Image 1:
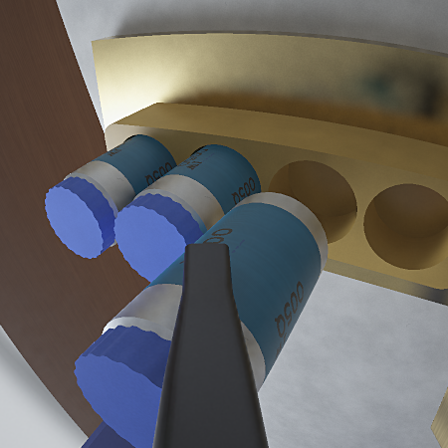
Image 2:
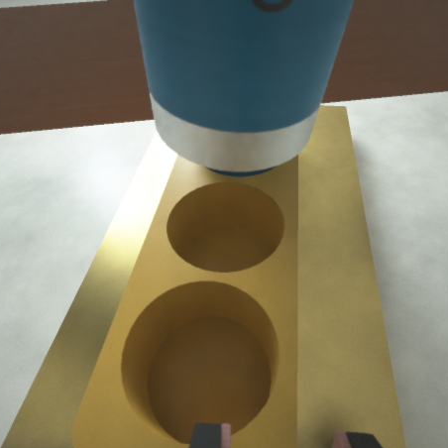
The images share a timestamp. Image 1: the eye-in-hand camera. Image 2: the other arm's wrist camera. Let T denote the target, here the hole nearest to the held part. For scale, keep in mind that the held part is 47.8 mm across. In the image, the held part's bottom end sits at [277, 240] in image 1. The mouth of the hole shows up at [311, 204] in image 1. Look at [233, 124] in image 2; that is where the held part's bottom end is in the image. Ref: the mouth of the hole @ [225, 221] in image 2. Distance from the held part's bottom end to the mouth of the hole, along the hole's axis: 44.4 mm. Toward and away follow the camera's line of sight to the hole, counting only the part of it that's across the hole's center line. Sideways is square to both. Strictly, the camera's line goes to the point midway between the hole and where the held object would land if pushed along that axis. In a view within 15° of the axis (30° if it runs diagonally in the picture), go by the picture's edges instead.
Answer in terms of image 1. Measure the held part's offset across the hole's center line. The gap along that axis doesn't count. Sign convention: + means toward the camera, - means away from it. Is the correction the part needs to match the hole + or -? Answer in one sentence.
The correction is -.
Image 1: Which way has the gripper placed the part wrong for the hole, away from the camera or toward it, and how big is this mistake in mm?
Toward the camera, 2.5 mm.
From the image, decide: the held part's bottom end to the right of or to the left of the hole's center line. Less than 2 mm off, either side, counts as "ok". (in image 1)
left
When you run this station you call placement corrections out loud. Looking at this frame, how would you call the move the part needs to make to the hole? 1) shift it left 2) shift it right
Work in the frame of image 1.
2
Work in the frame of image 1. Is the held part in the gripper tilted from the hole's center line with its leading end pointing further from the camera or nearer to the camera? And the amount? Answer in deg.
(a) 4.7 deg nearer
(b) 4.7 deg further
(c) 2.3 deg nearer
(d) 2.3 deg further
b
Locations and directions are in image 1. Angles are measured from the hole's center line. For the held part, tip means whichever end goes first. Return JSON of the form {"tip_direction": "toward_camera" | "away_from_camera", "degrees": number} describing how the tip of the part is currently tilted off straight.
{"tip_direction": "away_from_camera", "degrees": 4.7}
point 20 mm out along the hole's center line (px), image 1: [299, 222]
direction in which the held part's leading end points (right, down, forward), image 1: [0.47, -0.49, 0.74]
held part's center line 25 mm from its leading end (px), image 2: [239, 32]
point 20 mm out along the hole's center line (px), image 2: [223, 187]
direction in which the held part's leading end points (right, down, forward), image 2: [-0.06, 0.57, 0.82]
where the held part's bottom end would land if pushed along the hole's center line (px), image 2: [235, 218]
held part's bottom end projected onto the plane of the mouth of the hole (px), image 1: [307, 197]
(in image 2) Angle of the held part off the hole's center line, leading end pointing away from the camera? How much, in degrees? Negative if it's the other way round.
1.7
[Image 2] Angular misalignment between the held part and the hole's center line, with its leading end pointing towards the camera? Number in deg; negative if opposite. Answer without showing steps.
-1.7
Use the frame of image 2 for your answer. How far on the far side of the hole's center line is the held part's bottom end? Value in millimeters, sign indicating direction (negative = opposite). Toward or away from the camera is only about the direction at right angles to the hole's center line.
1.9
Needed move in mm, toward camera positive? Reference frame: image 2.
1.9 mm
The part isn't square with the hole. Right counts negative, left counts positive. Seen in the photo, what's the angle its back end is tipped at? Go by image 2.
-4.6°
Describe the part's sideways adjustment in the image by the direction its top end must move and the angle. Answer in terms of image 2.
Left, 4.6°
